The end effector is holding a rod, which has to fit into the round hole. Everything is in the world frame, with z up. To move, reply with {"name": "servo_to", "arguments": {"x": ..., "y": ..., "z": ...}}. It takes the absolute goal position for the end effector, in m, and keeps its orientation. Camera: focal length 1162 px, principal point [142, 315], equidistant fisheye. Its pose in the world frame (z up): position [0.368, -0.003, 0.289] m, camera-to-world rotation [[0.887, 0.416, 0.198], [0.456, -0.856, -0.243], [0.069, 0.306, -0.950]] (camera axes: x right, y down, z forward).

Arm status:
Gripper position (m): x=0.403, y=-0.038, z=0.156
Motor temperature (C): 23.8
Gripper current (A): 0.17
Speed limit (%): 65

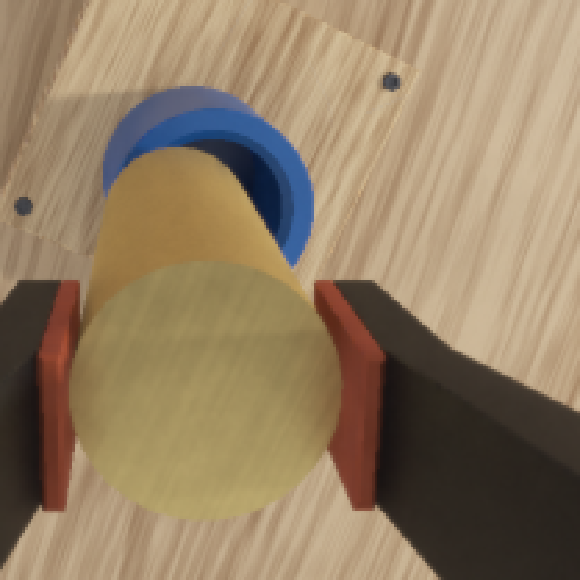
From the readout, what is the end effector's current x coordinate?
0.403 m
